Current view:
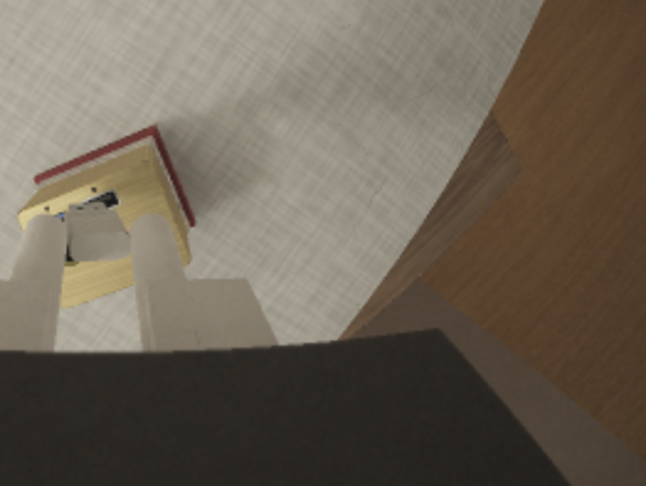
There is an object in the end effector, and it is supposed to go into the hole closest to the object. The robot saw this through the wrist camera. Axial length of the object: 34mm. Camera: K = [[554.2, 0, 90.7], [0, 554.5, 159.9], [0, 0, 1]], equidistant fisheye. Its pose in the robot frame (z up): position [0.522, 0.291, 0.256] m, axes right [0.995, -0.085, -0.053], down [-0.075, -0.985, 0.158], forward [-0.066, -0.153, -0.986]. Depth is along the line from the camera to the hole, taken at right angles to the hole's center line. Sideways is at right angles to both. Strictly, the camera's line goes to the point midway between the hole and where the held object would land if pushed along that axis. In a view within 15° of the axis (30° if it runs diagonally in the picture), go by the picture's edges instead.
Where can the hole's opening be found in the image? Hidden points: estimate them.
(100,203)

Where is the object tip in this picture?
(86,209)

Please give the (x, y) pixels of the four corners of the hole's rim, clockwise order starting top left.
(81,203), (113,190), (119,203), (87,216)

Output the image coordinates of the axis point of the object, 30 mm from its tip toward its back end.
(98,241)

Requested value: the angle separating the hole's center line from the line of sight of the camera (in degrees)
16 deg

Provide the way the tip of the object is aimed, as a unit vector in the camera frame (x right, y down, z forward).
[-0.13, -0.22, 0.97]

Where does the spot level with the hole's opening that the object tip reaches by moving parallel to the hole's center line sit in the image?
(90,199)

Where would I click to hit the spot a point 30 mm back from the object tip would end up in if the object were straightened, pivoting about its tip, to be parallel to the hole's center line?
(72,237)

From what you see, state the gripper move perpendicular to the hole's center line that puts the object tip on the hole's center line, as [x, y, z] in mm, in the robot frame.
[3.2, -1.7, 0.2]

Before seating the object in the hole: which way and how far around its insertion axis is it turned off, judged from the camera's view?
clockwise 23°

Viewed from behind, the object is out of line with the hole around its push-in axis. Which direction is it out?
Clockwise

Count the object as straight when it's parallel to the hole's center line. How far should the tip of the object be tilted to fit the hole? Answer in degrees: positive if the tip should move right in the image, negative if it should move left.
+14°

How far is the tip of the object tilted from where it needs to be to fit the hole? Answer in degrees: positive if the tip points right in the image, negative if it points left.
-14°

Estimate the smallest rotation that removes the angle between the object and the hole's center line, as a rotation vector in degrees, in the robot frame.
[-3, -14, -1]
